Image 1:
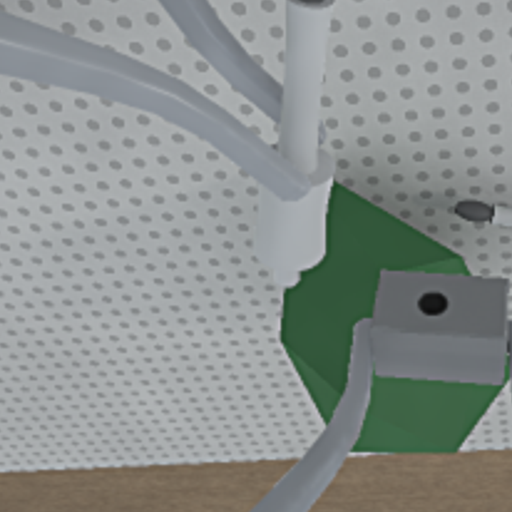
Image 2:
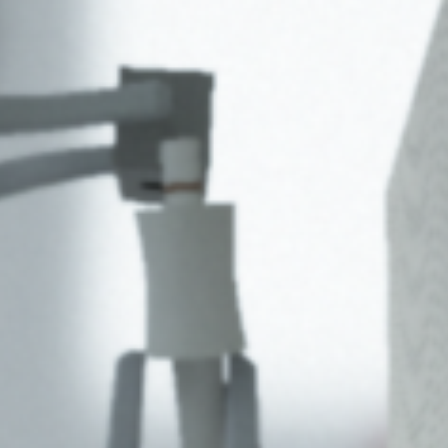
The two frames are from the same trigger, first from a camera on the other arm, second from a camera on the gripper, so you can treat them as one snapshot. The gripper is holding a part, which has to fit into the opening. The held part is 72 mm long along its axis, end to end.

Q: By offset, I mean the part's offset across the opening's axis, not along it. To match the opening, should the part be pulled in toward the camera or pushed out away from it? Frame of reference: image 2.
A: Pushed out

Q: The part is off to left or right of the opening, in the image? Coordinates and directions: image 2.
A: Right

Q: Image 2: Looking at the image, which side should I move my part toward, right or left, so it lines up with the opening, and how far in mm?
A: Left, 3 mm

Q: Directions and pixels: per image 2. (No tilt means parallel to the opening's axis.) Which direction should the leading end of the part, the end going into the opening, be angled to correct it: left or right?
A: right

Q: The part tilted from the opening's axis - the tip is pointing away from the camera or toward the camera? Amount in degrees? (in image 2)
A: toward, 10°

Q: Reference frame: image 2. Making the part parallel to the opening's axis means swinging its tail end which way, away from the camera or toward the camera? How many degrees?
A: toward, 10°
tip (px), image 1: [286, 278]
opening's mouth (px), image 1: [433, 303]
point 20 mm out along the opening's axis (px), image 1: [431, 232]
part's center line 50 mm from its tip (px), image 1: [305, 50]
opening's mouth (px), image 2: [158, 186]
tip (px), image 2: [179, 141]
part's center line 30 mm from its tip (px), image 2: [197, 368]
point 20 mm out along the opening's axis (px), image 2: [150, 312]
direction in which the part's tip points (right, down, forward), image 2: [-0.08, -0.99, 0.07]
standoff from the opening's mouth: 1 mm
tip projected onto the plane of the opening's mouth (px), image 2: [179, 136]
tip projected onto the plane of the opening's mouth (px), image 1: [286, 280]
